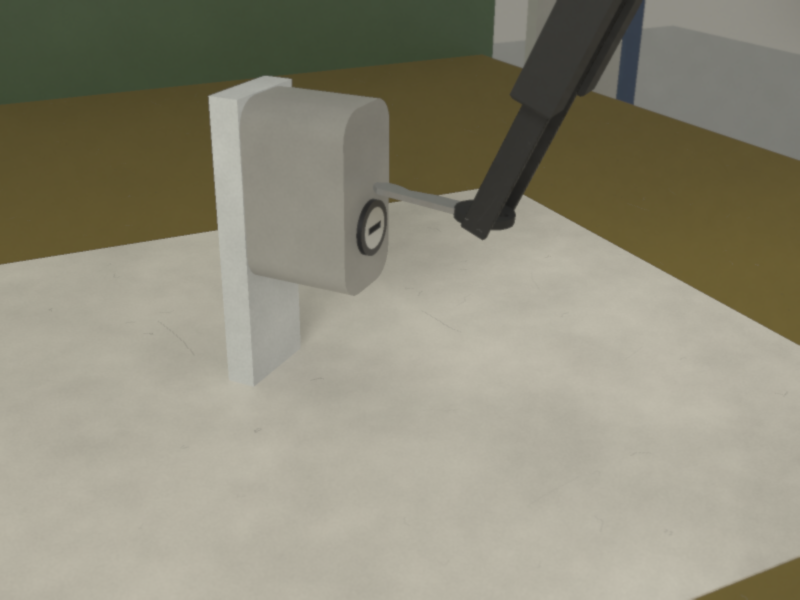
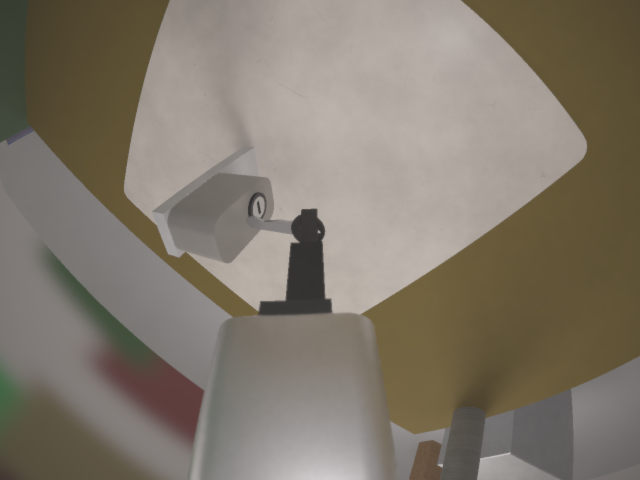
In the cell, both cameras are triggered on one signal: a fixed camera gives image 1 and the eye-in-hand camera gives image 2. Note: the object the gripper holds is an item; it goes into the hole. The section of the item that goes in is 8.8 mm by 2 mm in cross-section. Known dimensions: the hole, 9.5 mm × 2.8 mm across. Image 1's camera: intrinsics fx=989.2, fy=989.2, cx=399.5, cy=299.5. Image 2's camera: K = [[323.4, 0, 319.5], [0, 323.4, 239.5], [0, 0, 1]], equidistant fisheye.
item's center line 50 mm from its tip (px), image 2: (322,232)
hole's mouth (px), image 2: (258,207)
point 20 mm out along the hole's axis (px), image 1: (426,237)
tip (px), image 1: (374,185)
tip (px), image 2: (246,220)
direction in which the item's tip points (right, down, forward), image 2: [-0.95, -0.15, 0.26]

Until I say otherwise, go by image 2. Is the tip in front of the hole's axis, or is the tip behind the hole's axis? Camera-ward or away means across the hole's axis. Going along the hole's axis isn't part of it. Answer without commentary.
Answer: in front

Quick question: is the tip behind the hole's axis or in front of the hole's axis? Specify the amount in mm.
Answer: in front, 12.4 mm
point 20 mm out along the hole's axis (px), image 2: (285,212)
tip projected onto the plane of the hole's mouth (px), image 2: (246,220)
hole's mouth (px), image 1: (374,228)
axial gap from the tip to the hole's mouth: 0.3 mm

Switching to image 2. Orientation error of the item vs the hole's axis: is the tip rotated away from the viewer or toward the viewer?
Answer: toward

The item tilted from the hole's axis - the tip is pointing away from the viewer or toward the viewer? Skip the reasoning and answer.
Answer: toward
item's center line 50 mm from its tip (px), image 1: (510,221)
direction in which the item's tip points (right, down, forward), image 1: [-0.89, -0.27, 0.37]
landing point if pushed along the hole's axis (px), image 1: (374,185)

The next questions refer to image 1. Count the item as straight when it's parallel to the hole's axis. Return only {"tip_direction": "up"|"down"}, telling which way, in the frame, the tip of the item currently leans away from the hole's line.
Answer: {"tip_direction": "up"}
